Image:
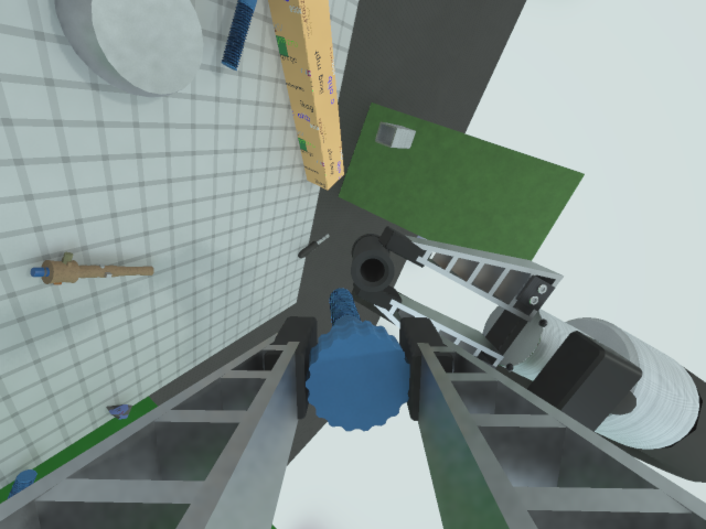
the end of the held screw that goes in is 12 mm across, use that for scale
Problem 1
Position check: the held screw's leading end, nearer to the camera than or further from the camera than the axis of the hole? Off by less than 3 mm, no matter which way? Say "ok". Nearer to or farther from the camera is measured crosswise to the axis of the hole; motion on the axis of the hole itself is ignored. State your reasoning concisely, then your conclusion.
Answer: Tip at (340, 298), hole at (372, 271)
Gap along the axis ≈ 3.2 mm
Pushed straight in, it lands at (341, 296)
Its miss has a component of 27.7 px further from the camera
Scale that way ≈ 1.88 px/mm
Offset = 27.7 / 1.88 = 14.7 mm
Answer: Further
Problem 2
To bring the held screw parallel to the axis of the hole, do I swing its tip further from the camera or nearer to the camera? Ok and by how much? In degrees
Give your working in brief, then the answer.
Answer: Tip at (340, 298)
50 mm back along its center line: (350, 340)
If it were straight, that would be at (330, 346)
The difference has a component of 6.6 px nearer to the camera
At about 2.6 px/mm, that's 6.6 / 2.6 = 2.5 mm
Its rear end leans asin(2.5 / 50) = 3° that way, so its tip points further from the camera
Answer: Nearer, 3 degrees
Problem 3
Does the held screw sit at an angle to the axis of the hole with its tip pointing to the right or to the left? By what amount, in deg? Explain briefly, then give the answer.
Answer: Tip at (340, 298)
50 mm back along its center line: (350, 340)
If it were straight, that would be at (330, 346)
The difference has a component of 19.1 px to the right
At about 2.84 px/mm, that's 19.1 / 2.84 = 6.7 mm
Its rear end leans asin(6.7 / 50) = 8° that way, so its tip points to the left
Answer: Left, 8 degrees
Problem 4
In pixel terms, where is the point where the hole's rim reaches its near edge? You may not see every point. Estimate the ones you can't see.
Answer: (373, 259)
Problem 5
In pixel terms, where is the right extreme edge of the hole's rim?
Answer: (384, 272)
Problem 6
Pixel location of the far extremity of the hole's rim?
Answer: (371, 283)
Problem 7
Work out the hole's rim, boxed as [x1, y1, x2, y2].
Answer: [360, 259, 384, 283]
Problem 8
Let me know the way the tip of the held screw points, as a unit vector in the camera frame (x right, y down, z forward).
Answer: [-0.10, -0.19, 0.98]
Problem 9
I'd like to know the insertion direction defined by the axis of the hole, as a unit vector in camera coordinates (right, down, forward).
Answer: [0.03, -0.23, 0.97]
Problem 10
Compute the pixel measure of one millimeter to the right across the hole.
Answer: 2.0
